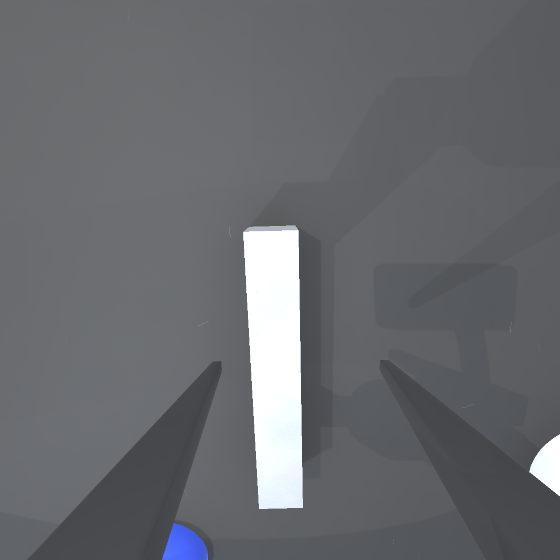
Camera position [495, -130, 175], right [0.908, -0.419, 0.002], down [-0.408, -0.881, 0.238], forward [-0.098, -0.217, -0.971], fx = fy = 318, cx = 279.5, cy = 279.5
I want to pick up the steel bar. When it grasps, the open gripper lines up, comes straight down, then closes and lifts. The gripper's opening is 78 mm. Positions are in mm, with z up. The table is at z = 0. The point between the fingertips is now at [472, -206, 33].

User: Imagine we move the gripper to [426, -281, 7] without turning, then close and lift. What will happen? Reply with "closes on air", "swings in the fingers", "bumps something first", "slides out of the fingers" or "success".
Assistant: swings in the fingers

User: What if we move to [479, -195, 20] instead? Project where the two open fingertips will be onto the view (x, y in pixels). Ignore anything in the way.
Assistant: [229, 332] and [378, 331]

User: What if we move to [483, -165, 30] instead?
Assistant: [204, 282] and [370, 281]

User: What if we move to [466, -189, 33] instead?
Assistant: [194, 341] and [355, 340]

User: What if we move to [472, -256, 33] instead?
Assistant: [264, 444] and [412, 443]

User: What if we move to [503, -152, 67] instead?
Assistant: [212, 253] and [441, 251]

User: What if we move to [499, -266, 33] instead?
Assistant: [318, 440] and [467, 439]
